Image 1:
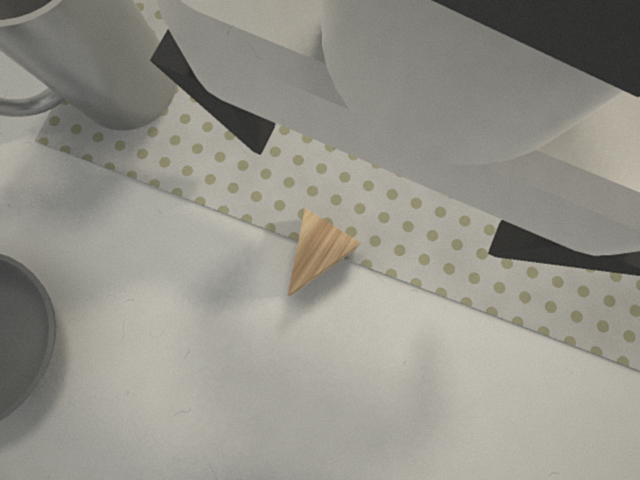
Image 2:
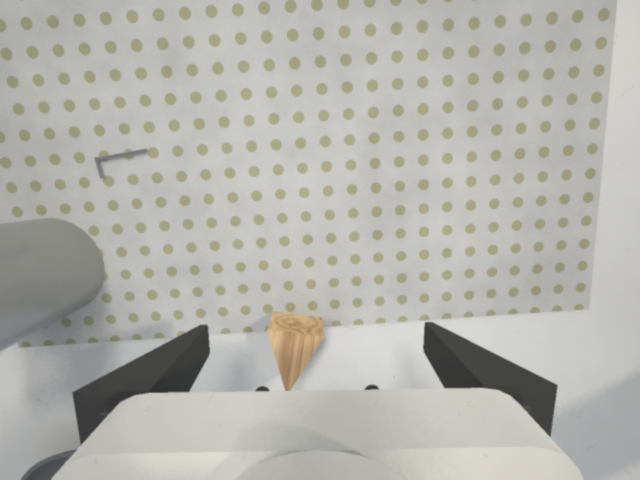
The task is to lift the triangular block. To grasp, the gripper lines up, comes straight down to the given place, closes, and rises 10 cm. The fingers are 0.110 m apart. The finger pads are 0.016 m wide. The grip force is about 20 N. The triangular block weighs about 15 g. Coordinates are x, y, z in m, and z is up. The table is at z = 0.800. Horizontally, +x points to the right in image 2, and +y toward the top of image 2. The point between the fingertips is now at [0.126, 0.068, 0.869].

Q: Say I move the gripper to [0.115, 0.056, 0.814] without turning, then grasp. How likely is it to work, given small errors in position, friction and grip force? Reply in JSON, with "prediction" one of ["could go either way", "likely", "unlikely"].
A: {"prediction": "could go either way"}
